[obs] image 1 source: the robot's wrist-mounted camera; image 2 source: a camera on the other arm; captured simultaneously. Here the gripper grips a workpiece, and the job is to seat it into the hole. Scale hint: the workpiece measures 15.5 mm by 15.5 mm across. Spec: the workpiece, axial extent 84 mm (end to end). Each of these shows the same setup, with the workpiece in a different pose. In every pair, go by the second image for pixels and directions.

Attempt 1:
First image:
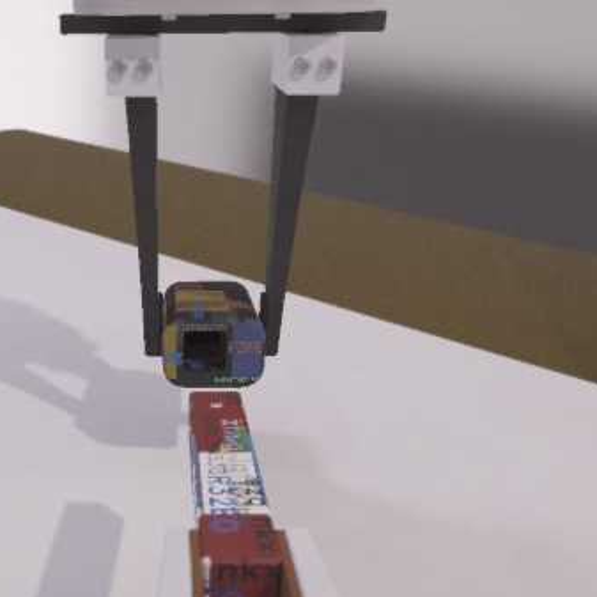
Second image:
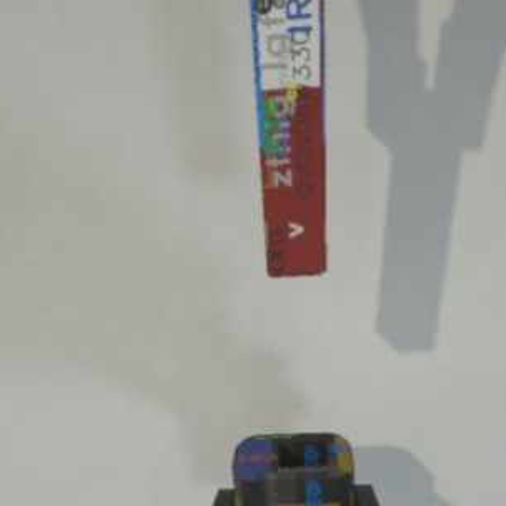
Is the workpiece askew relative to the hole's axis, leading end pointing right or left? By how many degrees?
0 degrees
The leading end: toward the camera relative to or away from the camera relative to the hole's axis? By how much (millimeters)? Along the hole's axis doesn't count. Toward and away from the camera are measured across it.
0.0 mm
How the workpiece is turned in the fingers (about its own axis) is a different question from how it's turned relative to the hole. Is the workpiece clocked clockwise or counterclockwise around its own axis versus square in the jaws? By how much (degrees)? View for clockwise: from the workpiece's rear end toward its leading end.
0 degrees
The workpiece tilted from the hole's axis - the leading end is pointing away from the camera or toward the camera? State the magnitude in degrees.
0 degrees
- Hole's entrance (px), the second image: (303, 453)

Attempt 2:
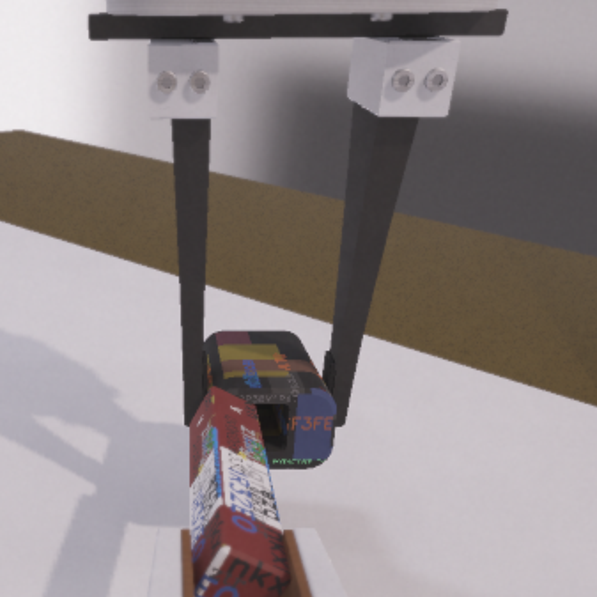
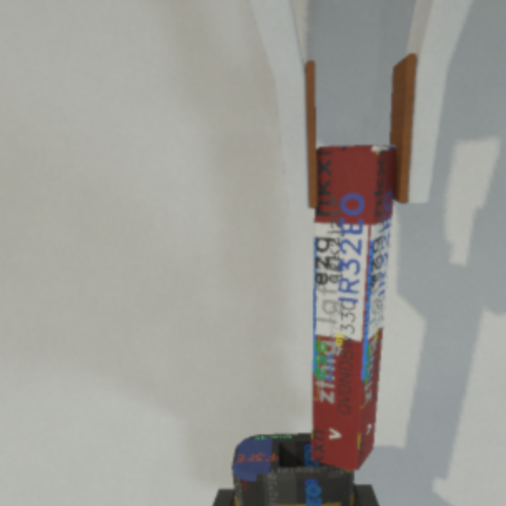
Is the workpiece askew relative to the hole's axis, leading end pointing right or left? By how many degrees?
Left, 2 degrees
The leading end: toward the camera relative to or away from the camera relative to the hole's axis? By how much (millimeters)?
Toward, 4.4 mm
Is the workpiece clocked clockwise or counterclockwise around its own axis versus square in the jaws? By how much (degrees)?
Clockwise, 26 degrees
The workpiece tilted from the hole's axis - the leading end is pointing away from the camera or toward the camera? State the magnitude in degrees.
0 degrees
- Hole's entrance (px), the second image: (303, 453)
